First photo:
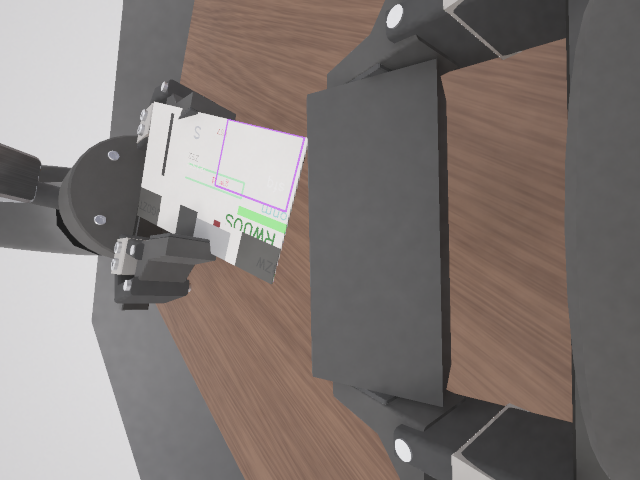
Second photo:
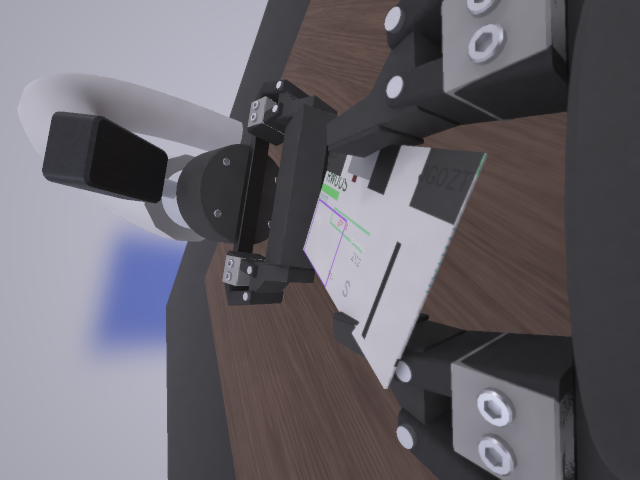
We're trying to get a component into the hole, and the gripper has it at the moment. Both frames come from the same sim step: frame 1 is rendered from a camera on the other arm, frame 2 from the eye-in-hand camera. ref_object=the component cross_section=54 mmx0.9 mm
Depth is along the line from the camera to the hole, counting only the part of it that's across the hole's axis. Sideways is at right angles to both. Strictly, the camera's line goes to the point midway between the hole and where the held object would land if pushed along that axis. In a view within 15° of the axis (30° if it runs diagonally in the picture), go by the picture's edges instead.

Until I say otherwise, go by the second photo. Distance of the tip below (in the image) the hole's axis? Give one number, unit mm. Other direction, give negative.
0.8
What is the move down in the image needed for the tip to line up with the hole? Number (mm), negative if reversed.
-0.8
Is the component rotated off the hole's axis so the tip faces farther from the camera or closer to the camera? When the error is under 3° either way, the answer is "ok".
farther
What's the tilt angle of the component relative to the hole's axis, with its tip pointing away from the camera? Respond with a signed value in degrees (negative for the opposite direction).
12.0
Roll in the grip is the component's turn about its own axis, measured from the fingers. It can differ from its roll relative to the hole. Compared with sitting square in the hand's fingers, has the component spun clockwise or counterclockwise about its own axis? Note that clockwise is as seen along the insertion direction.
clockwise
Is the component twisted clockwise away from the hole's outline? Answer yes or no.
Yes
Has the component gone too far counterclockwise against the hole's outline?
No
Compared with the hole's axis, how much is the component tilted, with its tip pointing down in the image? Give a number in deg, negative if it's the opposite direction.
-16.5
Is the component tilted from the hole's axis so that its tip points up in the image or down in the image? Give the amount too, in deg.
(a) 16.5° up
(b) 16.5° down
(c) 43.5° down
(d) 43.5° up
a
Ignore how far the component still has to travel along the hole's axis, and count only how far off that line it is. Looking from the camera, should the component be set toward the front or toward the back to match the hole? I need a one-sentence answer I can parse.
It should be set toward the back.
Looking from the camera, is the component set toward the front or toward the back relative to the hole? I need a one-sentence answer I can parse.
It is set toward the front.
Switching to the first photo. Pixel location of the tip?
(289, 215)
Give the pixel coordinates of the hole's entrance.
(333, 226)
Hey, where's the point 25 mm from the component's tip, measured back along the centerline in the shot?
(238, 195)
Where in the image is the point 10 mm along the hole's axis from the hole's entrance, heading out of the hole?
(308, 227)
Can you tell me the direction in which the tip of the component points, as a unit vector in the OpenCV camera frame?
[0.86, 0.33, -0.40]
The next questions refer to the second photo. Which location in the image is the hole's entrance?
(321, 195)
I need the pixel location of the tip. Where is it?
(319, 197)
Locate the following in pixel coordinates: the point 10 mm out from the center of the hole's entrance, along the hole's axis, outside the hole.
(328, 192)
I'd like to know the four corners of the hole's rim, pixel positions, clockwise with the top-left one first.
(327, 145), (330, 146), (316, 245), (312, 245)
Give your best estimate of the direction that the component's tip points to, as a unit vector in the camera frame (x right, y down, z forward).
[-0.31, -0.33, 0.89]
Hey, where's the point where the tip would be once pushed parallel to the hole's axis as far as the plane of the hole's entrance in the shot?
(309, 201)
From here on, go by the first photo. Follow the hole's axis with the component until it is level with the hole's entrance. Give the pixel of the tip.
(325, 213)
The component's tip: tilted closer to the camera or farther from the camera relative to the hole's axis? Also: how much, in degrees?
0.0°
